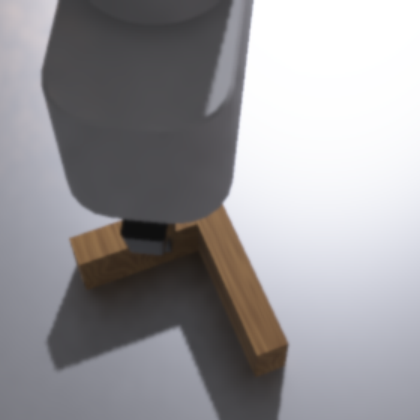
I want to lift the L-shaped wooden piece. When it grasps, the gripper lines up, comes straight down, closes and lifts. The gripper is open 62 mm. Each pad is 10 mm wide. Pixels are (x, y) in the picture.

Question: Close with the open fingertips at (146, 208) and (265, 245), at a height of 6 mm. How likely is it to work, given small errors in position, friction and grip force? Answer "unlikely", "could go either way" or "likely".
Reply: unlikely
